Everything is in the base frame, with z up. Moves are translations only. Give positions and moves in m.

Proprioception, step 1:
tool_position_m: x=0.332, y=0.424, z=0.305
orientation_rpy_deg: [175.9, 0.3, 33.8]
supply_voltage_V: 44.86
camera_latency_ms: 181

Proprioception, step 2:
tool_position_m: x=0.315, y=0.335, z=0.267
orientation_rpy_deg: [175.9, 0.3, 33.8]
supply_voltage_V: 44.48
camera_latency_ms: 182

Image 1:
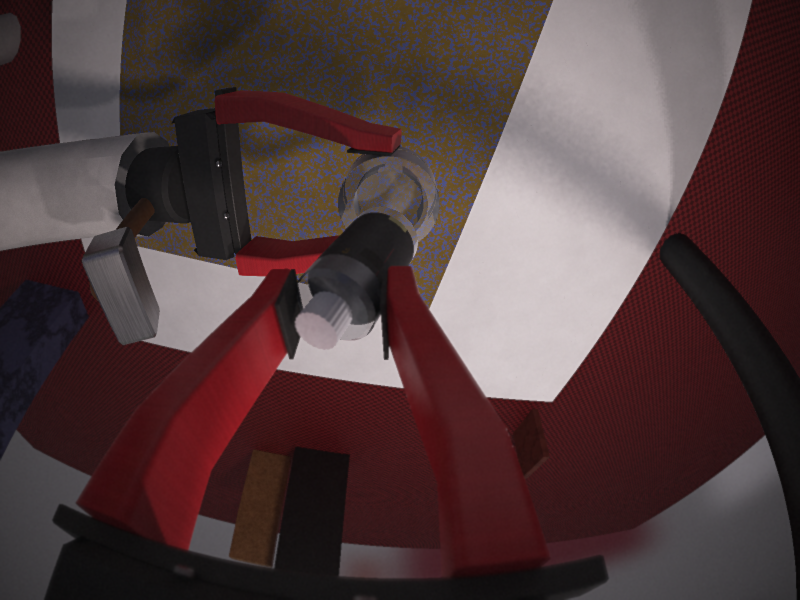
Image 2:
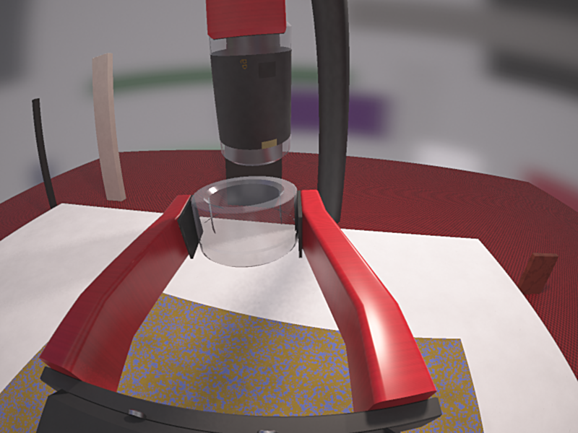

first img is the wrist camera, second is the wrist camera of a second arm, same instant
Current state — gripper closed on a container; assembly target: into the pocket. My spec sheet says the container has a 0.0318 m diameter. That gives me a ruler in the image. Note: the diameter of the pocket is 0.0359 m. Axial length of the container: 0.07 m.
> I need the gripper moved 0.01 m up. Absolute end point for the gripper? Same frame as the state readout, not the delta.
x=0.315, y=0.335, z=0.277
